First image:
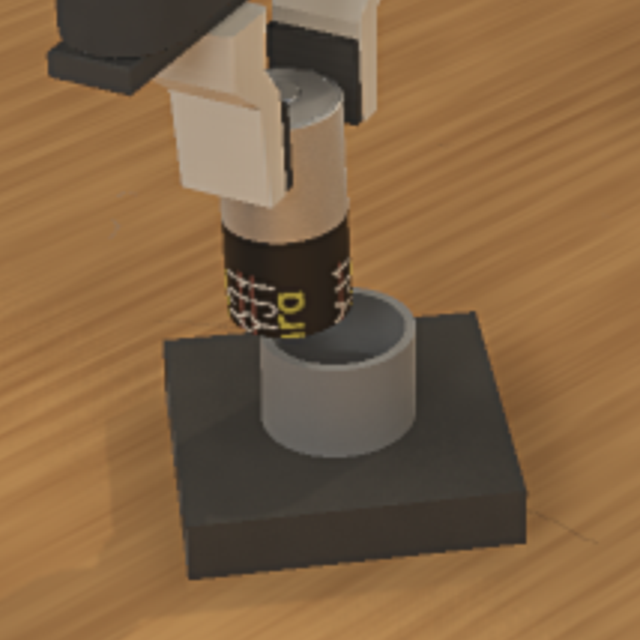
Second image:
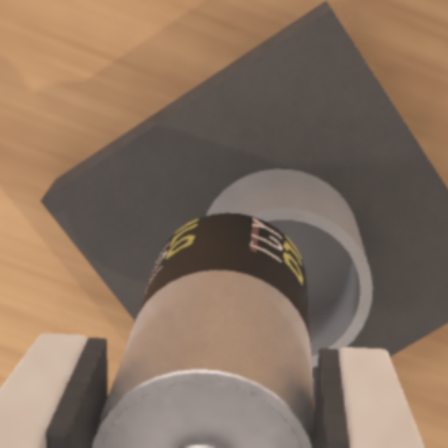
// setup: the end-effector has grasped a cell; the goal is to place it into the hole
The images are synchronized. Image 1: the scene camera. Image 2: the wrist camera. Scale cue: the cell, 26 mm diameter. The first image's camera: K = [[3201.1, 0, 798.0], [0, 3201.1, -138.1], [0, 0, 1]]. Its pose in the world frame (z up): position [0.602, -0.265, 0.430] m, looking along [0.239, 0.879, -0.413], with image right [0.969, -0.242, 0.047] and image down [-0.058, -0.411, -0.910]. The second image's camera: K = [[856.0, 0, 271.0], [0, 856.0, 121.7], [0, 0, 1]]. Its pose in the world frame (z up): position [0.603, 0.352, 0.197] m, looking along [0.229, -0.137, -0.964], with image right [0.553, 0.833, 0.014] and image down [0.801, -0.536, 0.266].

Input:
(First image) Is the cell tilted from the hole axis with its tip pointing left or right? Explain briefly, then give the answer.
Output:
Tip at x=290, y=305
20 mm back along its center line: x=285, y=223
If it were straight, that would be at x=288, y=222
The difference has a component of 3.1 px left
At about 4.9 px/mm, that's 3.1 / 4.9 = 0.6 mm
Its tail end leans asin(0.6 / 20) = 2° that way, so its tip points right
Answer: Right
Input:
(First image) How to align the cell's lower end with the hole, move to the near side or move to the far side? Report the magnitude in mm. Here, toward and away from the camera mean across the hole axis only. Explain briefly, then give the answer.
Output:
The first image: tip at x=290, y=305, hole at x=337, y=327
The second image: tip at x=230, y=284, hole at x=282, y=292
Let g be the gap along the axis, d the offset away from the first image's camera, and s the offset to the right in the first image
s ≈ -9.8 mm
In the first image it looks 5.0 mm out along the axis: 0.84 g + 0.54 d = 5.0
In the second image it looks -8.7 mm across the axis (right is positive): 0.91 d + 0.42 s = -8.7
Solving: g = 9.2 mm, d = -5.0 mm
Answer: Far side, 5.0 mm
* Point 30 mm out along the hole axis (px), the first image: x=336, y=205
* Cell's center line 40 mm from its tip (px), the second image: x=210, y=423
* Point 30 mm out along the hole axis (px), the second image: x=287, y=385
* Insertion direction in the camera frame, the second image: [-0.01, -0.27, 0.96]
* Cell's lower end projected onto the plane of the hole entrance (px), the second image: x=231, y=260
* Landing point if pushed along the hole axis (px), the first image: x=291, y=342
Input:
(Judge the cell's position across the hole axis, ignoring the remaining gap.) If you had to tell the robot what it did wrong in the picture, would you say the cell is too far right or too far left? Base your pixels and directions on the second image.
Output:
I'd say it's too far left.
